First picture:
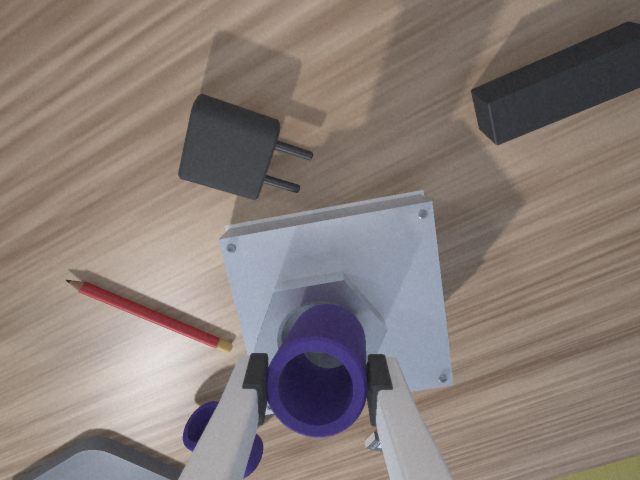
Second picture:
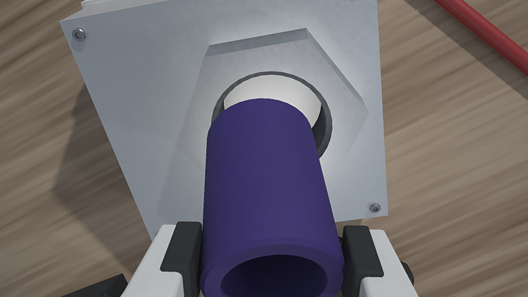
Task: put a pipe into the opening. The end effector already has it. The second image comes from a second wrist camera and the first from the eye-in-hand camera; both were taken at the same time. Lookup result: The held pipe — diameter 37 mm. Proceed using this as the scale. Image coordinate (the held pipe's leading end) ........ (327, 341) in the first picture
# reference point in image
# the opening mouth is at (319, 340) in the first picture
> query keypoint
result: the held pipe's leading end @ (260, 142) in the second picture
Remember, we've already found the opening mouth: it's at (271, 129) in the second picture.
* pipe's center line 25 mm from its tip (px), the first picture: (323, 358)
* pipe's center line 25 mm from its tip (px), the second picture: (265, 195)
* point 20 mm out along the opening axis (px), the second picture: (270, 158)
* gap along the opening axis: 5.2 mm
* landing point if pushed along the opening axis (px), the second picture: (260, 135)
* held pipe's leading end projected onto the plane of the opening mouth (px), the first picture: (327, 336)
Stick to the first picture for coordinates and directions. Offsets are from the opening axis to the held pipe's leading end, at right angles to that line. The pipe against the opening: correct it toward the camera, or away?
away
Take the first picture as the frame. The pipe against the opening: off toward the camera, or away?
toward the camera
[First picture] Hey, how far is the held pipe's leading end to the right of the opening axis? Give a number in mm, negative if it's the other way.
3.9
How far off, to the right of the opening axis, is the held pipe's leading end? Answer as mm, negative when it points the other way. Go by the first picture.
3.9
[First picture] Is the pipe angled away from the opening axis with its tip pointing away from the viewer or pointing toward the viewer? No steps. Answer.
away
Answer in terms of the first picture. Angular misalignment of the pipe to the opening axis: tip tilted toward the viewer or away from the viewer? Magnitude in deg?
11° away
